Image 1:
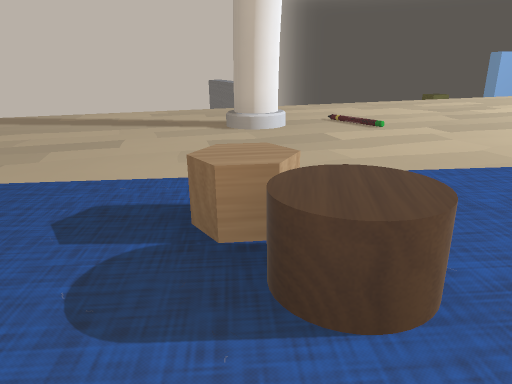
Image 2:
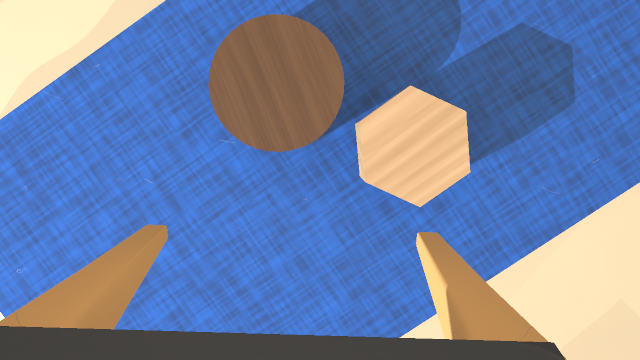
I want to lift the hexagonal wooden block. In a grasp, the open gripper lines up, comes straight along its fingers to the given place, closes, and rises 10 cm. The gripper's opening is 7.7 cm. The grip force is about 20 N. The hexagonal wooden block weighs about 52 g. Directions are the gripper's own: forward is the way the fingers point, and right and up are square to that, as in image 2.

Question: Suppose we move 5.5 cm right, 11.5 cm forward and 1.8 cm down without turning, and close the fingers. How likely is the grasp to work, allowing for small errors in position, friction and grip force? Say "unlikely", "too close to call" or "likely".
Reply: too close to call

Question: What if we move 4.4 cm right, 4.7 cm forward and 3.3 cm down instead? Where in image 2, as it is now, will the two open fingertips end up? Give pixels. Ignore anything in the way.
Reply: [312, 257] and [494, 262]
